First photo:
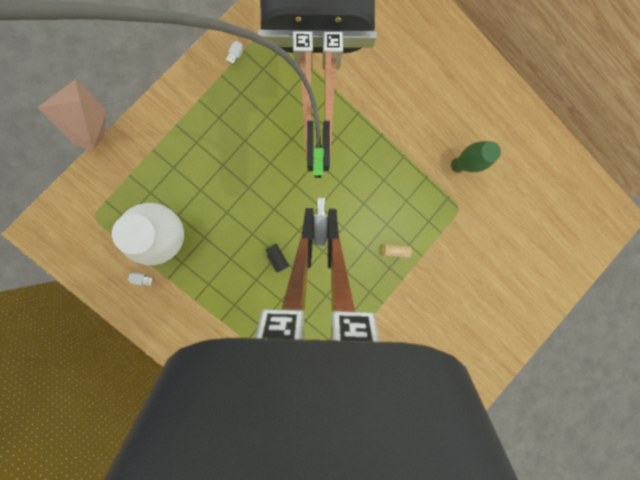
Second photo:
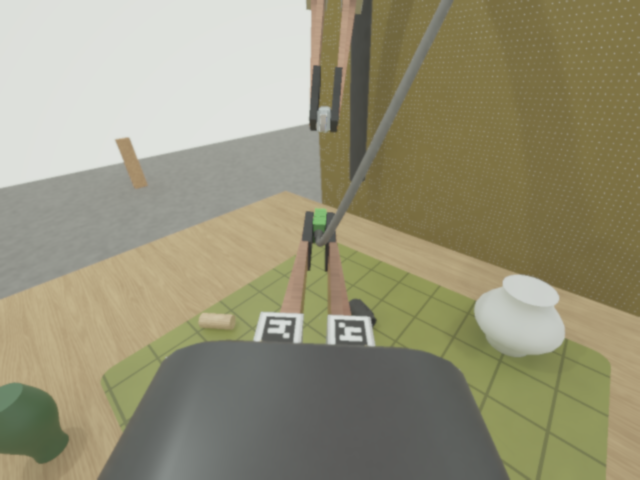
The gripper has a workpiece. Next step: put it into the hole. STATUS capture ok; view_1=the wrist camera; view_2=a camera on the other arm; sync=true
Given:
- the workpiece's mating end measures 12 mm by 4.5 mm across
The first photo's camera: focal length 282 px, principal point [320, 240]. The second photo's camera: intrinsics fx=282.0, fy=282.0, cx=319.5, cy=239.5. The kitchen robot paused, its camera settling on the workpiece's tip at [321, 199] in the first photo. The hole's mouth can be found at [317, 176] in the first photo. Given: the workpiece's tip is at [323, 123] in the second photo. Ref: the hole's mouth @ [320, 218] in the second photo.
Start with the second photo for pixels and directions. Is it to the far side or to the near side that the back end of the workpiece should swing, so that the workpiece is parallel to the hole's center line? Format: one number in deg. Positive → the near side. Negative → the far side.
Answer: 1
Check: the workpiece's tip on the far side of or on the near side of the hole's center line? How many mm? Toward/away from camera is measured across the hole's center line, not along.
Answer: 62 mm to the near side
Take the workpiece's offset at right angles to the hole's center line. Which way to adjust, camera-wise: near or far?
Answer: Far.
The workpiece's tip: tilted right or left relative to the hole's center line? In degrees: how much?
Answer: 0 degrees
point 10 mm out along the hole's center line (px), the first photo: [317, 187]
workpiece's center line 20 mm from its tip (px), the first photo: [320, 227]
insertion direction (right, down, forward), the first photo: [0.03, -1.00, -0.02]
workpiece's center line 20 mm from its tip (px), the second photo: [324, 119]
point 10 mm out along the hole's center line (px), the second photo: [321, 212]
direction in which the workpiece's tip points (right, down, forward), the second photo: [-0.05, 0.51, -0.86]
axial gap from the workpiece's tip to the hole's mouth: 29 mm
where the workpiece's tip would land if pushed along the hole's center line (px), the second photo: [321, 130]
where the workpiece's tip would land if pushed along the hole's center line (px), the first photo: [322, 158]
